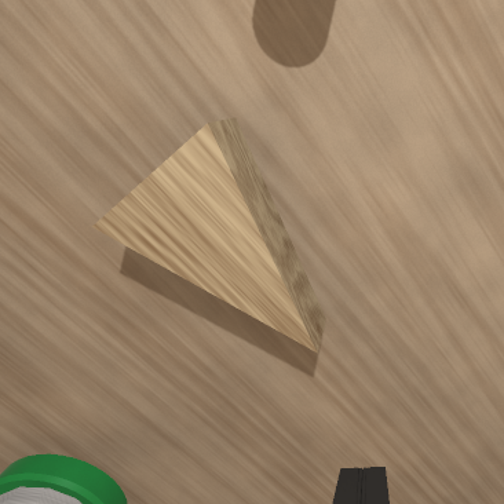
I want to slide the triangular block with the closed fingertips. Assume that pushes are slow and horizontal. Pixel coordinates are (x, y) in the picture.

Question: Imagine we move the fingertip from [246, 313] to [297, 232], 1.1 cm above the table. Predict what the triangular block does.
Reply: It slides, and turns counterclockwise by about 50° (seen from above).

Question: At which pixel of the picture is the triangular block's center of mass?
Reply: [224, 231]

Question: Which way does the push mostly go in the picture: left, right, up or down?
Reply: up
